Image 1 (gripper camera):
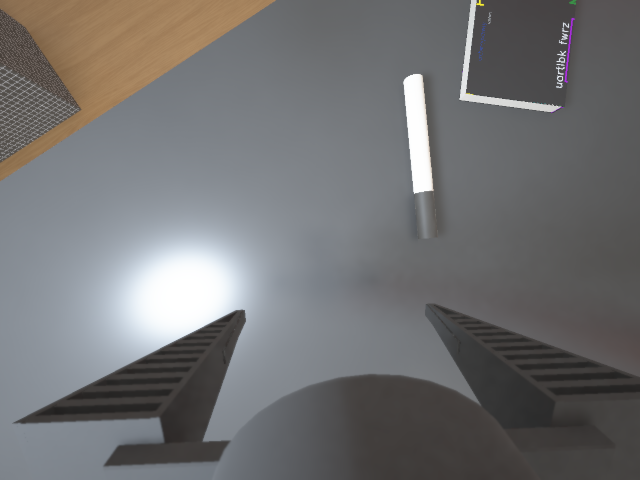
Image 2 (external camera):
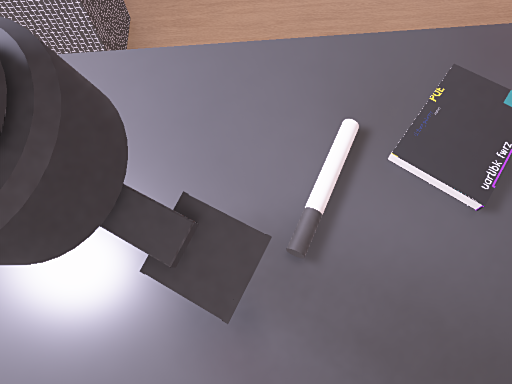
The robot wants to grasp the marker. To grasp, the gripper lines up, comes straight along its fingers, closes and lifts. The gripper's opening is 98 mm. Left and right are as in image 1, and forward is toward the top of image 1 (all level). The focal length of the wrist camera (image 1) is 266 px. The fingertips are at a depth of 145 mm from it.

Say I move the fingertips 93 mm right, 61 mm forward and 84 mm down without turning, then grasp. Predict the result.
It's held firmly, and lifts cleanly.

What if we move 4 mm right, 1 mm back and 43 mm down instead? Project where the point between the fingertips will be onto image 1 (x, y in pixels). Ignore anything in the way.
[337, 298]
